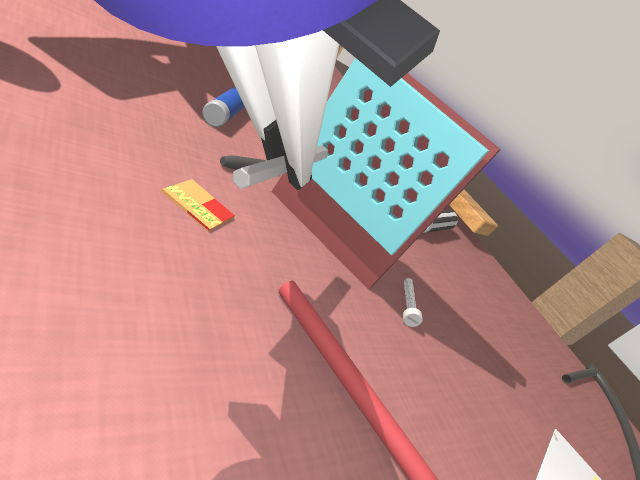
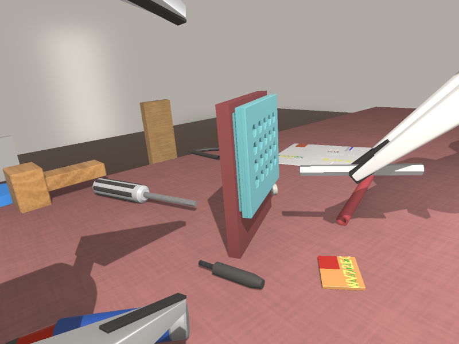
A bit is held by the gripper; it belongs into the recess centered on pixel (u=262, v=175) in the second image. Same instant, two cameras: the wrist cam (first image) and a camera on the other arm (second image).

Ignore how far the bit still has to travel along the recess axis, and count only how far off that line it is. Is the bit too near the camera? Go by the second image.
Yes
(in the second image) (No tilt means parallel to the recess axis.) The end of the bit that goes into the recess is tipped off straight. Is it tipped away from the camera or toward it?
toward
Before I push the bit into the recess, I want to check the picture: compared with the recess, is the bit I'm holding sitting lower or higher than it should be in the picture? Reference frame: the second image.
higher
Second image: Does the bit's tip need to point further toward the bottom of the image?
No
